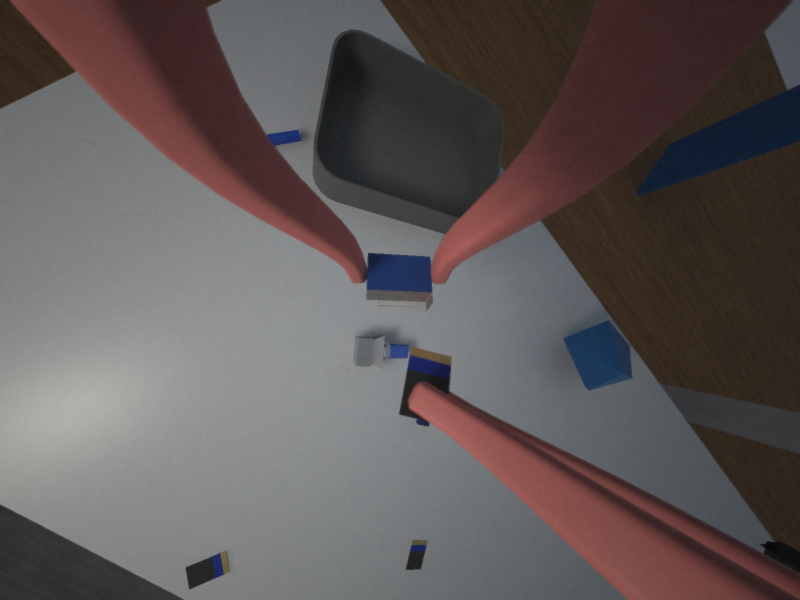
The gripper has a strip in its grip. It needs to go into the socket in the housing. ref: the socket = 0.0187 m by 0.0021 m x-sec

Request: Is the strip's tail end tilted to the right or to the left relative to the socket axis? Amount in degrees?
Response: 10° left
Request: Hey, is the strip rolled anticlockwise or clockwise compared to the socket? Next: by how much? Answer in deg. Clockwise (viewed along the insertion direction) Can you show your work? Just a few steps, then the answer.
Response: Across its leading end, its midline runs from (411, 347) to (451, 357)
Matched to the socket, that would run from (411, 347) to (451, 357)
So it's rolled about 0°
Answer: 0°
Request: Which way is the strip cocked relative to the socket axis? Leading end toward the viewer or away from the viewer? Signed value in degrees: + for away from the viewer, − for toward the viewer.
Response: 20
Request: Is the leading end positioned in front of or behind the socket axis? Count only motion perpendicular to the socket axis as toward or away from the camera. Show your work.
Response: Leading end at (431, 352), socket at (398, 306)
Gap along the axis ≈ 21.9 mm
Pushed straight in, it lands at (429, 303)
Its miss has a component of 2.2 px toward the viewer
Scale that way ≈ 0.71 px/mm
Offset = 2.2 / 0.71 = 3.1 mm
Answer: in front
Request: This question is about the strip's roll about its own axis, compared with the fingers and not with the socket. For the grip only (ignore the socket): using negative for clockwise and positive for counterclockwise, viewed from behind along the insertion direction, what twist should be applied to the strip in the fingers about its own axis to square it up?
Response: 30°
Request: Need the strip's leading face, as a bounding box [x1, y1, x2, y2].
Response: [411, 346, 451, 357]
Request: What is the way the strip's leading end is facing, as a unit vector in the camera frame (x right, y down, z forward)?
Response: [0.19, -0.76, 0.62]
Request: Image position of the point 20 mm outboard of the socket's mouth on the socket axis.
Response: (398, 349)
